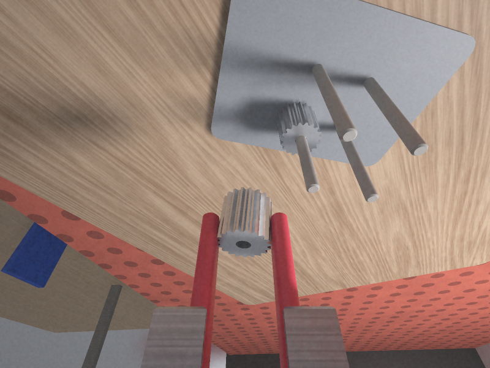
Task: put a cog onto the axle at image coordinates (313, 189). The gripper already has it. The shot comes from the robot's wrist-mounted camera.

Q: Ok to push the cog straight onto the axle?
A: Not yet. Tilt the cog's back end 5 deg to the right, pivoting on its leading end. Move the cog 33.0 mm to the right and 1.3 mm nearer to the camera. Then push it straight on.
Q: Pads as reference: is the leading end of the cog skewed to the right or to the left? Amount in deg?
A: 5 deg right
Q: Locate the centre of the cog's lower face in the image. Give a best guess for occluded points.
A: [247, 203]
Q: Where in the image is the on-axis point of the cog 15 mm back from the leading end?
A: [245, 228]
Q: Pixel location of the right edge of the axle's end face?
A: [318, 189]
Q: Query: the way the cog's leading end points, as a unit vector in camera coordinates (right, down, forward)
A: [0.09, -0.74, 0.67]
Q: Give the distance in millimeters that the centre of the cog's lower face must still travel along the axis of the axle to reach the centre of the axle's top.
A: 2.6 mm
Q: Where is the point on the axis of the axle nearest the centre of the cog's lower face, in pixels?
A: [314, 193]
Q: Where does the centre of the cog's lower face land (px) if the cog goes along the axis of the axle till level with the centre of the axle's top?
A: [247, 199]
